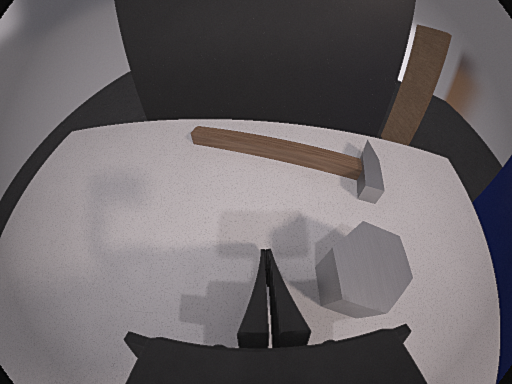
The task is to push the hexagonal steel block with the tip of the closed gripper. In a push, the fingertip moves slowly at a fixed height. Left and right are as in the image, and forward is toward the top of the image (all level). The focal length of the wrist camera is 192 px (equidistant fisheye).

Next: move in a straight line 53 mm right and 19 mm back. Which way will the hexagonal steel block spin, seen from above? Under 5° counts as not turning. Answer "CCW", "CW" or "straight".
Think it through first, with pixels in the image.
The push goes from [265, 258] to [339, 277].
In the image, it goes mostly right.
The center of mass is at [361, 273]. Projected to the push's height, it's at [353, 278].
The push's line passes through the center of mass.
Pushing right, through the center of mass, slides it with almost no turn.
Answer: straight
